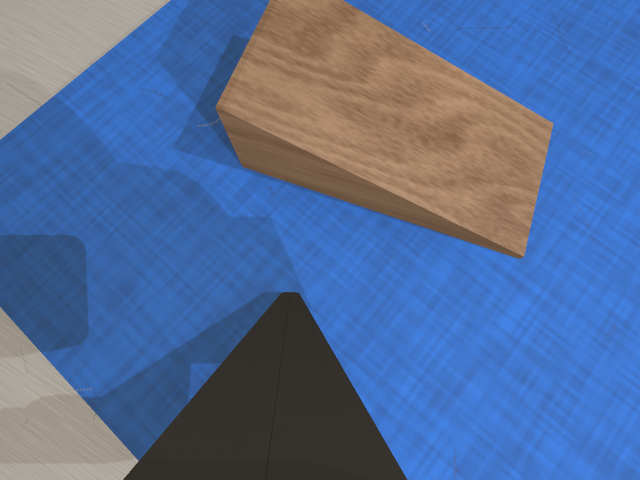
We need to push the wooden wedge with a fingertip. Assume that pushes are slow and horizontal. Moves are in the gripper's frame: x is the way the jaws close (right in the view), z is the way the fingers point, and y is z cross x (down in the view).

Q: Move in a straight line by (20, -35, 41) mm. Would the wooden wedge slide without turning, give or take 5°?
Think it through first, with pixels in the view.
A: The push goes from (291, 298) to (355, 135).
In the view, it goes mostly up.
The center of mass is at (363, 116). Projected to the push's height, it's at (362, 125).
The push's line passes through the center of mass.
Pushing up, through the center of mass, slides it with almost no turn.
Answer: Yes

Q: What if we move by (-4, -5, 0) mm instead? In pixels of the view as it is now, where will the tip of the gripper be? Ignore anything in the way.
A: (276, 285)

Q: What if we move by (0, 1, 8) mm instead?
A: (293, 282)

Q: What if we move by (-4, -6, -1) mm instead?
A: (276, 286)

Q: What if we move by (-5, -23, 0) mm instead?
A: (267, 230)

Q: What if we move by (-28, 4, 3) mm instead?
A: (200, 299)
